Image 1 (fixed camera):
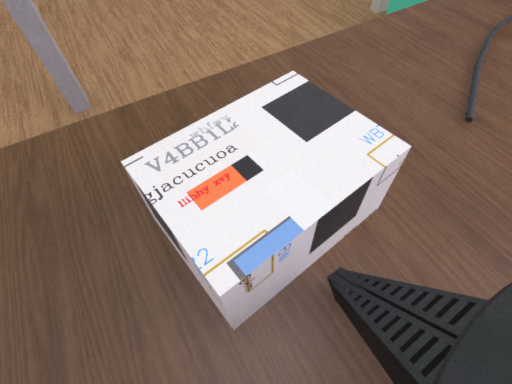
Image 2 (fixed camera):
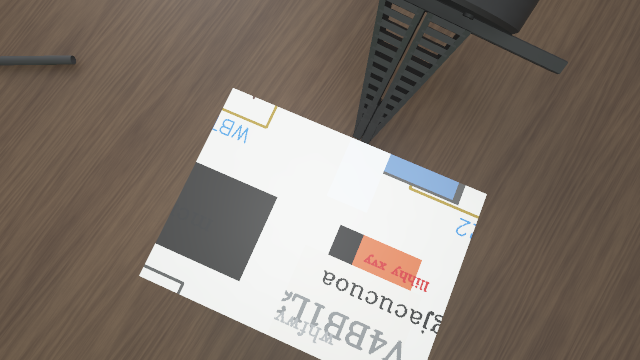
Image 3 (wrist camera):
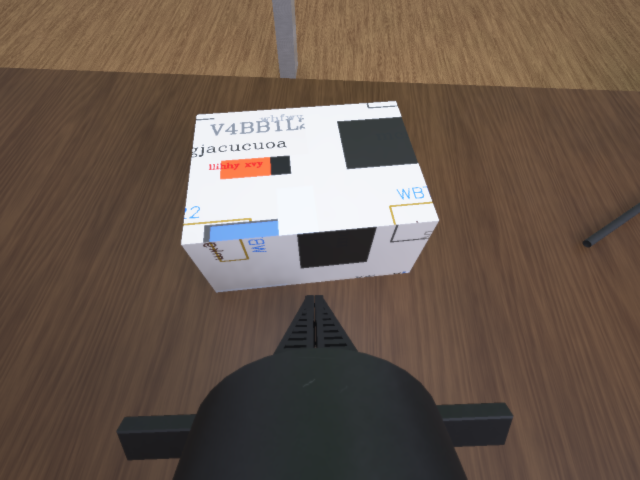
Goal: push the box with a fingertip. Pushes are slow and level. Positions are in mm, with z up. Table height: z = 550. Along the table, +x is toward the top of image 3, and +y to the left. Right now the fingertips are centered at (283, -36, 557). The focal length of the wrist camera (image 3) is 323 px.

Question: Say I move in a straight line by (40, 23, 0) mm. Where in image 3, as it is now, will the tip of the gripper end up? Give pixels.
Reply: (276, 242)

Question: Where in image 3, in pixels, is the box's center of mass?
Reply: (306, 196)

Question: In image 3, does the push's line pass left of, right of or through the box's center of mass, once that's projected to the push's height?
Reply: Left of it

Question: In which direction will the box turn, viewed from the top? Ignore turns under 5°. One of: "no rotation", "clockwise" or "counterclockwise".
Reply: clockwise

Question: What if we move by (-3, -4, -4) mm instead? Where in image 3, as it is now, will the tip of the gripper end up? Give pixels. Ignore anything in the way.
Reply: (322, 316)
